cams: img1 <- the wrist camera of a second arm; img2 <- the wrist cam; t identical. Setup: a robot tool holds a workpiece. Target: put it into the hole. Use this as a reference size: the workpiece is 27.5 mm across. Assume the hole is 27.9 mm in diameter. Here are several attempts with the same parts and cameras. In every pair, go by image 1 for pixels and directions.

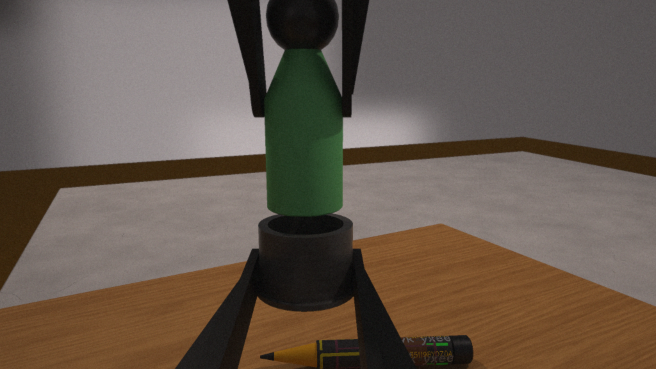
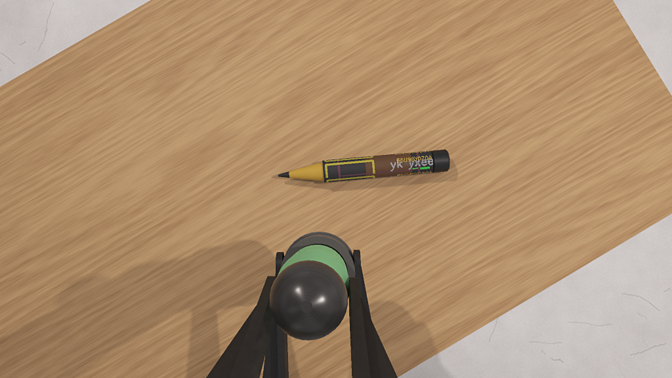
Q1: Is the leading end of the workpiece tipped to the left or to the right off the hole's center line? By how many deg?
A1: 0°
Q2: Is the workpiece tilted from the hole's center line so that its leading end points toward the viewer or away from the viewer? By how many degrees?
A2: 0°
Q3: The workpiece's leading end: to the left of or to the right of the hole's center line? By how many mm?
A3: left, 0.2 mm
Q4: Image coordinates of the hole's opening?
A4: (305, 223)
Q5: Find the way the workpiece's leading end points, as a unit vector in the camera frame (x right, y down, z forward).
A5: [0.00, 0.98, 0.20]

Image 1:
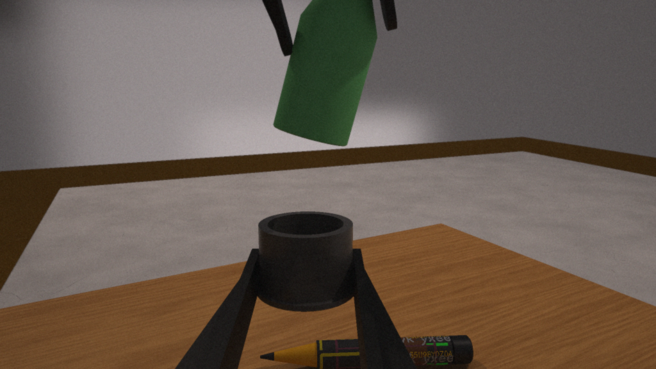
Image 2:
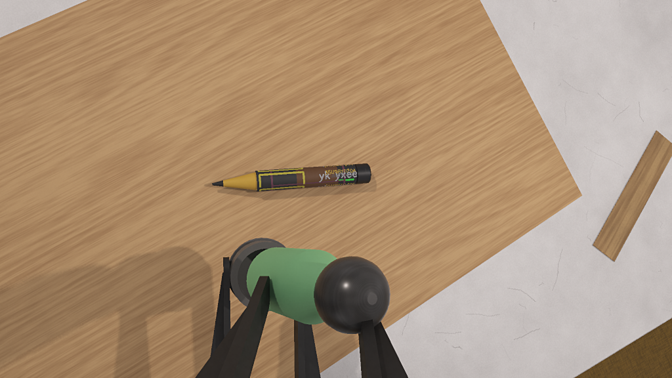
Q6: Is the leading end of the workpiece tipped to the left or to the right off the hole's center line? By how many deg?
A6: left, 15°
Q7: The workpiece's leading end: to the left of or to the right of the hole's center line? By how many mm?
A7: right, 1.8 mm
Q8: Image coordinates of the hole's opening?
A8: (305, 223)
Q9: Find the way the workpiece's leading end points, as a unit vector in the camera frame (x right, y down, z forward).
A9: [-0.26, 0.95, 0.18]

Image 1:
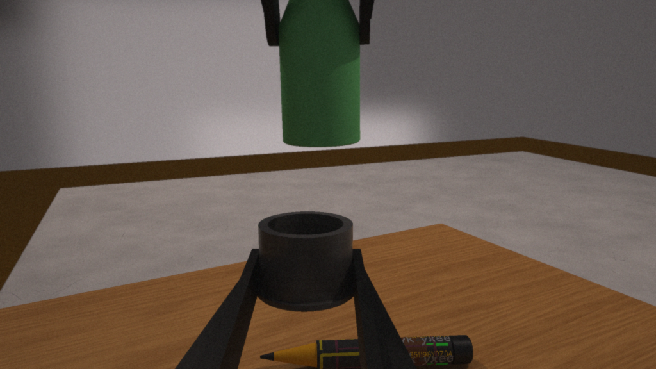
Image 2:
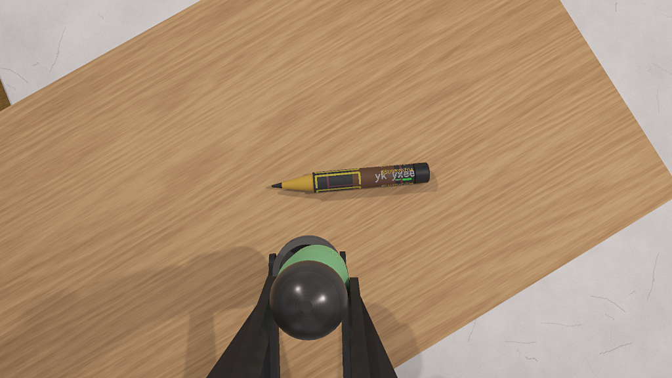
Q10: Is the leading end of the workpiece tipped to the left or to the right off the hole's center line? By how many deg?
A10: right, 1°
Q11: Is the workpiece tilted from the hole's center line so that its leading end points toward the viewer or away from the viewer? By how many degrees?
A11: away, 2°
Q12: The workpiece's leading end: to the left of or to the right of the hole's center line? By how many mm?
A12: right, 5.9 mm
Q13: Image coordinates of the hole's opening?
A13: (305, 223)
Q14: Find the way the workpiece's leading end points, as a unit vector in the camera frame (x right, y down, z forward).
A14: [0.02, 0.97, 0.24]

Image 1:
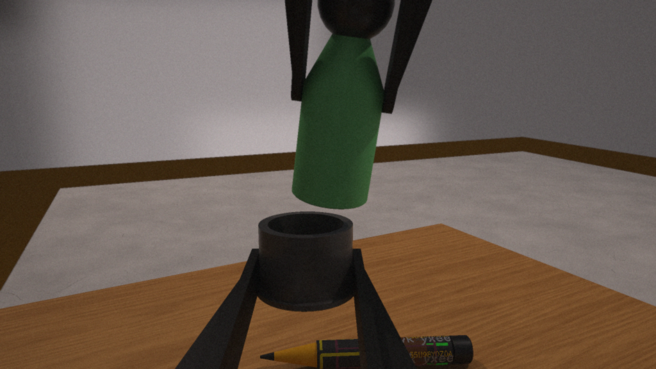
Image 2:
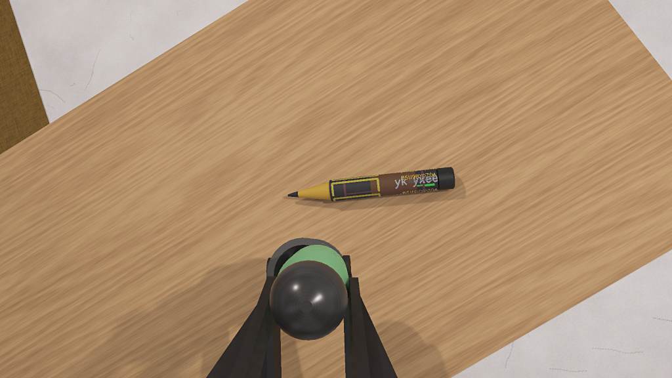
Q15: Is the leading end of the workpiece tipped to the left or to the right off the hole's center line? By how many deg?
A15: left, 7°
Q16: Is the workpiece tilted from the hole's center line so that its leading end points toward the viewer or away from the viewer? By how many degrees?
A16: away, 7°
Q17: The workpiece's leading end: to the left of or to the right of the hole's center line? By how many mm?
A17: right, 8.7 mm
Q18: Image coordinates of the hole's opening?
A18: (305, 223)
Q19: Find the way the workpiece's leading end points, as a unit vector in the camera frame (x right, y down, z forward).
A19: [-0.13, 0.94, 0.32]

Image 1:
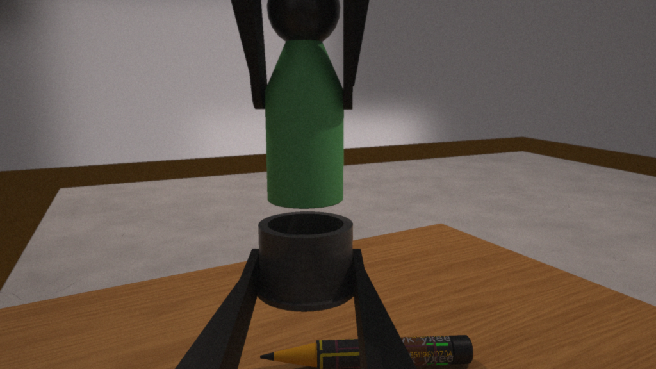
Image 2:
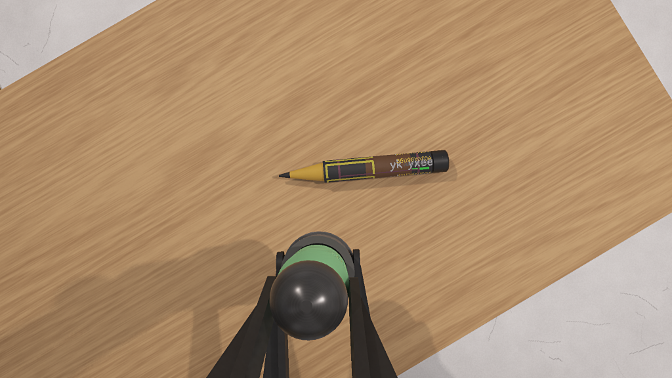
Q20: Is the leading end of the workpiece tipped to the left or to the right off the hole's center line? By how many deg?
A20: 0°
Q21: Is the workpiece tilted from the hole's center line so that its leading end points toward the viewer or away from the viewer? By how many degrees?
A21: 0°
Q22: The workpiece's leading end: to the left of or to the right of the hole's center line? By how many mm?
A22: 0.0 mm
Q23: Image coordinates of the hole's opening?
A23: (305, 223)
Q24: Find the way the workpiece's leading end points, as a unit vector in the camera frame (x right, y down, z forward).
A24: [0.00, 0.98, 0.20]

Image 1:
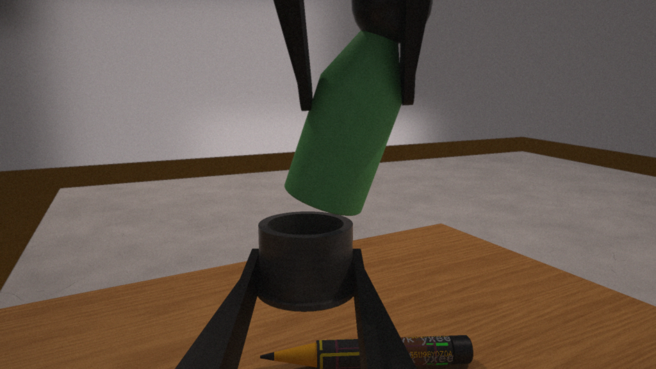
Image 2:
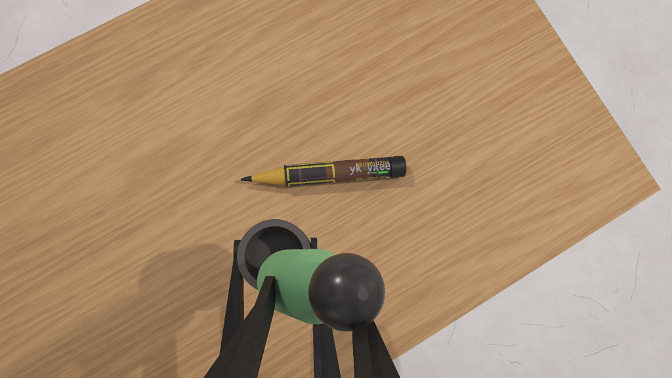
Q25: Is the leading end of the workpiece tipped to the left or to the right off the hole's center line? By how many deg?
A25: left, 19°
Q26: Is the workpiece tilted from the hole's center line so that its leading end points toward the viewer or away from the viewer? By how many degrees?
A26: away, 4°
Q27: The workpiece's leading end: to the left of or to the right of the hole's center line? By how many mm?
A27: right, 6.0 mm
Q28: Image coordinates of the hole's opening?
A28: (305, 223)
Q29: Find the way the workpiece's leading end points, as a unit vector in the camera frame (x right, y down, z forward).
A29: [-0.32, 0.92, 0.24]
